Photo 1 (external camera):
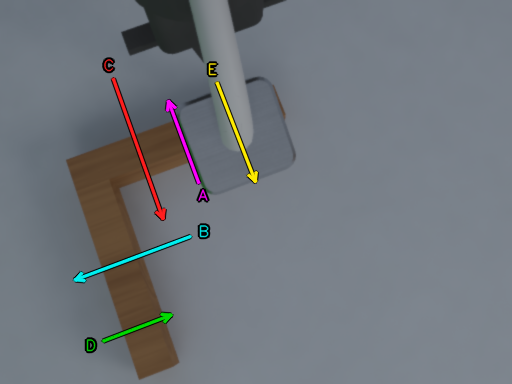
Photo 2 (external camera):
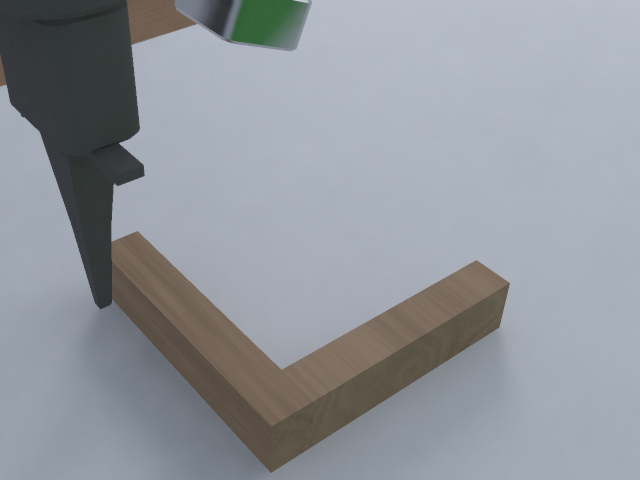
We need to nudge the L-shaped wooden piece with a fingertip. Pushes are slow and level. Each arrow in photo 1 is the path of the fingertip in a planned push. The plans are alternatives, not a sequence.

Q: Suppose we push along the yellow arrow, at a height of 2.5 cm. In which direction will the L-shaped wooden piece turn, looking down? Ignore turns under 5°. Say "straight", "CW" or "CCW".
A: CW

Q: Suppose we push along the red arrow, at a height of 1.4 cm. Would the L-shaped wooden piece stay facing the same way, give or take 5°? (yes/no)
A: yes
